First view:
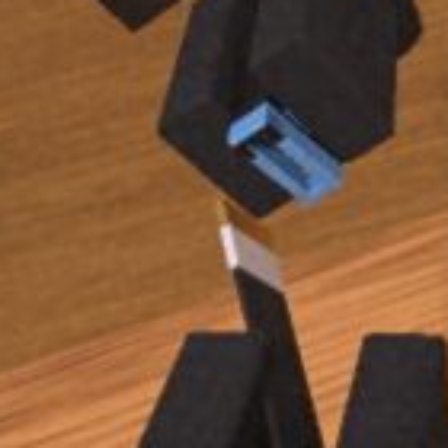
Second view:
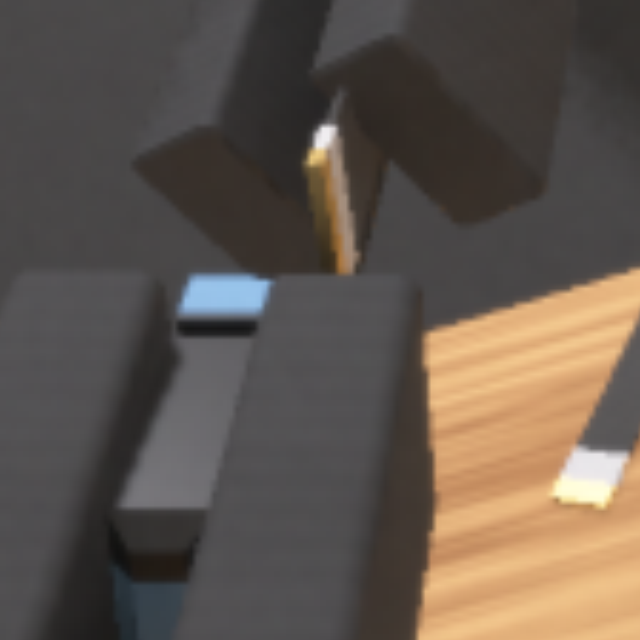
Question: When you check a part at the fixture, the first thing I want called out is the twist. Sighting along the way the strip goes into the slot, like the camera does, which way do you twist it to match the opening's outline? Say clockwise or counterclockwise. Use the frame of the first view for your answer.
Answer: counterclockwise
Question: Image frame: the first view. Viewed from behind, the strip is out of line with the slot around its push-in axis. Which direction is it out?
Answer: Clockwise
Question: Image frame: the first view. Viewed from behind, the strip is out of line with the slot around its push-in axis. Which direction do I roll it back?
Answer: Counterclockwise
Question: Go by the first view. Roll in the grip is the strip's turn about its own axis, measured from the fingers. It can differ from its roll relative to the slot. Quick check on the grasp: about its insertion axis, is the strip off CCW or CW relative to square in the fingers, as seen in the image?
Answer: CCW
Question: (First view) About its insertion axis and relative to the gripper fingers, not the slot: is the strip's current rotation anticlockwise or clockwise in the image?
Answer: anticlockwise
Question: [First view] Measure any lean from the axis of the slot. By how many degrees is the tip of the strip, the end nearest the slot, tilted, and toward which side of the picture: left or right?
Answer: 13.2° to the left
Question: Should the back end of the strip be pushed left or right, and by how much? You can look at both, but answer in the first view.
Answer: Left, 13.2°
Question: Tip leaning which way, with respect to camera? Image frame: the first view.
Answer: Toward the camera.
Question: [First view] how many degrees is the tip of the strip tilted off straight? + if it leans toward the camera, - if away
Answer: +8.7°
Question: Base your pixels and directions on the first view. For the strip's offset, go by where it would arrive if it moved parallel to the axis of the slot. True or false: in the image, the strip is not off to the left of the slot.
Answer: False
